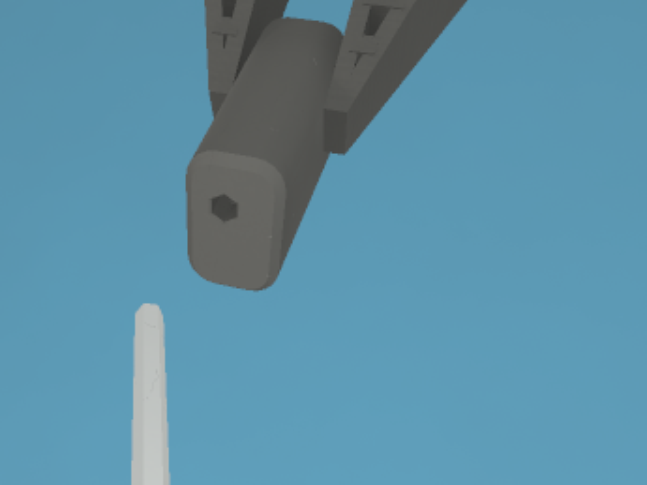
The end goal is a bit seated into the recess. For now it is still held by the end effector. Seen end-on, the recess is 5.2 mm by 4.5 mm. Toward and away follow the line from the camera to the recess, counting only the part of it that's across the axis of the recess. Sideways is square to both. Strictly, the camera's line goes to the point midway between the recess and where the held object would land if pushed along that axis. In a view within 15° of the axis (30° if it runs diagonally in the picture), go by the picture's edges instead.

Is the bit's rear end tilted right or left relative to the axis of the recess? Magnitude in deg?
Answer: 12° right
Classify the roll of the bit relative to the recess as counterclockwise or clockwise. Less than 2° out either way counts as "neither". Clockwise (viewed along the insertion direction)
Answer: Counterclockwise
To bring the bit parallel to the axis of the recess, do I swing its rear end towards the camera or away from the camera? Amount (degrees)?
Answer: 25° away
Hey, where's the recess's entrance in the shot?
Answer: (223, 209)
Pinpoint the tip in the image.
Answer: (149, 315)
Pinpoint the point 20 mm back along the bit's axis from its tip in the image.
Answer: (149, 379)
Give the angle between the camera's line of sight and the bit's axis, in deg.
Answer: 25
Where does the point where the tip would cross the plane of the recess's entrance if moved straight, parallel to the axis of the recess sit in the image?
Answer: (207, 204)
